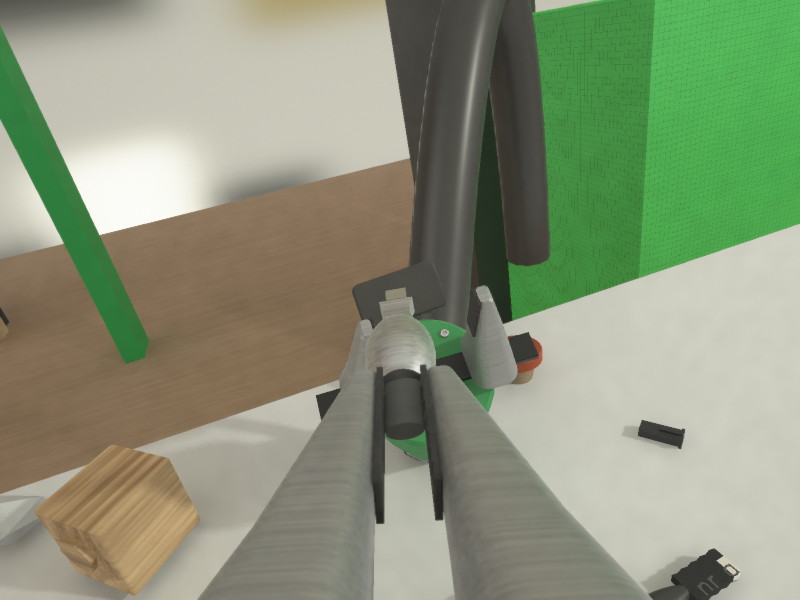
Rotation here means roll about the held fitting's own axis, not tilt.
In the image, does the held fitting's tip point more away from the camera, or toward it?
away
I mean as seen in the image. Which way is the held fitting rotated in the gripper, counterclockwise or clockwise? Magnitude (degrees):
6.9° counterclockwise
